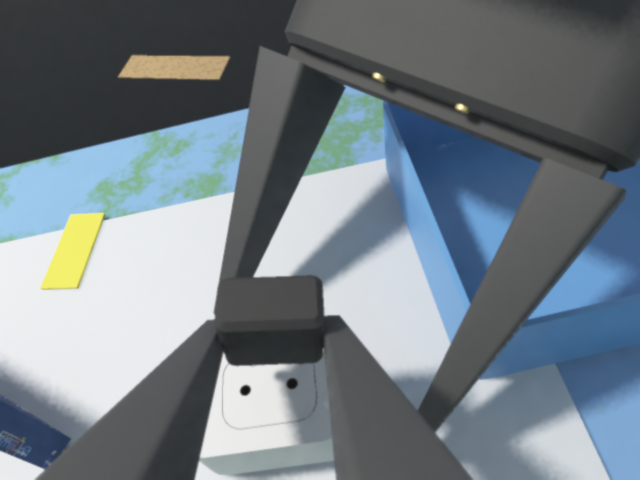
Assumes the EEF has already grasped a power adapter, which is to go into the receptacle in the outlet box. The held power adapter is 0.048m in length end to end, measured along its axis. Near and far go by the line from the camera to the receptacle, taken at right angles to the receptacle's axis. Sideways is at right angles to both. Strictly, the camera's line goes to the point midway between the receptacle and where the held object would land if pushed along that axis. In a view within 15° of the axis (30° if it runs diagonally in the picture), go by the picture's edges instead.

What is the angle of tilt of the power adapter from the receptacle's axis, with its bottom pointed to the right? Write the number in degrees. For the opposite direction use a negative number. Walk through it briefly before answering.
Bottom at [277, 361]
30 mm back along its center line: [273, 325]
If it were straight, that would be at [260, 326]
The difference has a component of 11.5 px to the right
At about 2.98 px/mm, that's 11.5 / 2.98 = 3.9 mm
Its back end leans asin(3.9 / 30) = 7° that way, so its bottom points to the left
Answer: -7

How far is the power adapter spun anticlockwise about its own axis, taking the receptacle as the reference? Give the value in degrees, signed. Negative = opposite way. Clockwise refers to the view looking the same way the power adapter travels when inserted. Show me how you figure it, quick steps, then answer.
Across its bottom, its midline runs from [247, 362] to [307, 360]
Matched to the receptacle, that would run from [247, 364] to [307, 359]
So it's rolled about 3° clockwise
Answer: -3

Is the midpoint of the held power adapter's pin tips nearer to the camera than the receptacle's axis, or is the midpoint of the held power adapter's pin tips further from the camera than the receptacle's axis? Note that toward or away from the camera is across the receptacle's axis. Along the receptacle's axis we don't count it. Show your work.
Bottom at [277, 361], receptacle at [268, 387]
Gap along the axis ≈ 12.0 mm
Pushed straight in, it lands at [283, 373]
Its miss has a component of 4.1 px further from the camera
Scale that way ≈ 2.31 px/mm
Offset = 4.1 / 2.31 = 1.8 mm
Answer: further
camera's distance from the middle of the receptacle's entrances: 21.8 cm
